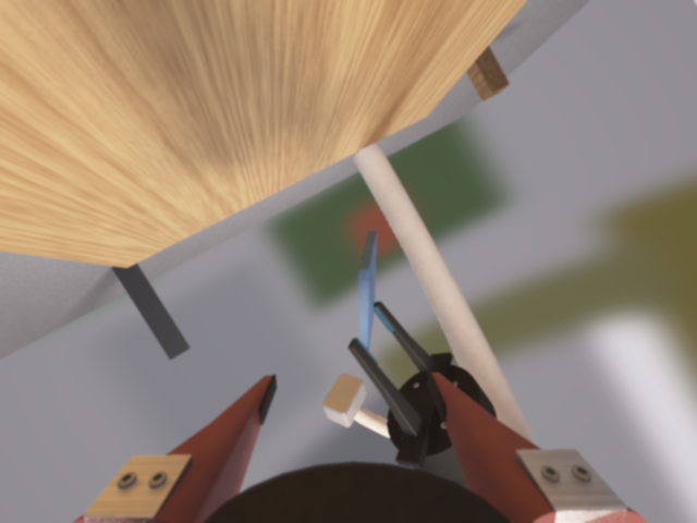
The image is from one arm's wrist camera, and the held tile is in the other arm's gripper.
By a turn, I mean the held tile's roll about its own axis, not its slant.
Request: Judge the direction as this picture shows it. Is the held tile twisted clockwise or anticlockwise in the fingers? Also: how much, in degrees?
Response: Anticlockwise, 17°
